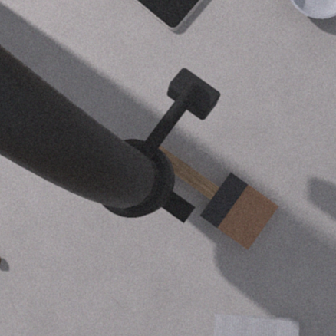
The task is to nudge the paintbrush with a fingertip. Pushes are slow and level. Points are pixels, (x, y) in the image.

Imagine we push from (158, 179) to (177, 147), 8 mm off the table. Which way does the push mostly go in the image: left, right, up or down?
up

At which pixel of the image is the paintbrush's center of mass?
(219, 196)

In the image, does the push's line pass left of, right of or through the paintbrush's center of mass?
Left of it

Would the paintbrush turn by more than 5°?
Yes.
